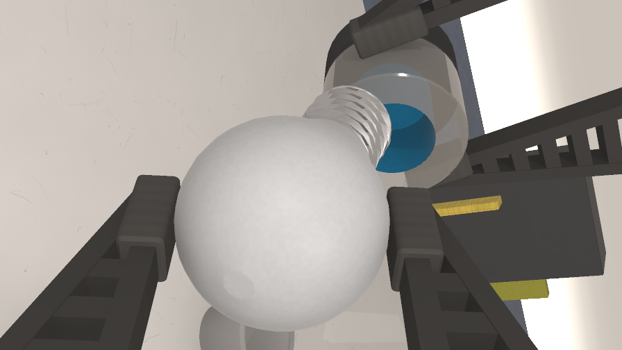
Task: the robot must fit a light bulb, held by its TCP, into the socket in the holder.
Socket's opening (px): x=392, y=139
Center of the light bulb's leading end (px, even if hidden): x=351, y=124
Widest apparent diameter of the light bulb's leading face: 79 px
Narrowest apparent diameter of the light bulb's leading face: 69 px
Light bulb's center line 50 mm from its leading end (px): x=246, y=273
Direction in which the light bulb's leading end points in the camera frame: [0.33, -0.46, 0.82]
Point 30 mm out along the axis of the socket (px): x=395, y=234
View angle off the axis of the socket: 35 degrees
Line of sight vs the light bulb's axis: 29 degrees
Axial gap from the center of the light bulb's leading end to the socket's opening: 11.6 mm
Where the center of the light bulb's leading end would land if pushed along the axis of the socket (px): x=352, y=92

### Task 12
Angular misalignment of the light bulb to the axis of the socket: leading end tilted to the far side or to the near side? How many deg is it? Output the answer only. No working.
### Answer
Far side, 9 degrees

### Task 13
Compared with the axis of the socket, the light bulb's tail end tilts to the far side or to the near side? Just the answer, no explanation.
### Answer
Near side

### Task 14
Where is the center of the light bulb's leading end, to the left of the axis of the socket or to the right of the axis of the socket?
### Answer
Left

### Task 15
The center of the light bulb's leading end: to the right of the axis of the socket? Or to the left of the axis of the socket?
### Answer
Left

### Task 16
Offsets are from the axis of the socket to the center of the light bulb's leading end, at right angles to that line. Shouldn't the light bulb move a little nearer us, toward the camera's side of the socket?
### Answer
No

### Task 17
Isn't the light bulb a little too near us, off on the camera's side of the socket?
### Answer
Yes

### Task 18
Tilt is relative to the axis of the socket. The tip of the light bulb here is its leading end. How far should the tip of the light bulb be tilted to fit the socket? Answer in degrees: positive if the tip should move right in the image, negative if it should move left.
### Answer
-15°

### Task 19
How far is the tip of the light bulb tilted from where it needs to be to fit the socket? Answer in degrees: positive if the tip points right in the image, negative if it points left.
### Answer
+15°

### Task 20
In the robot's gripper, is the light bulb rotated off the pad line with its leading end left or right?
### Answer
Right
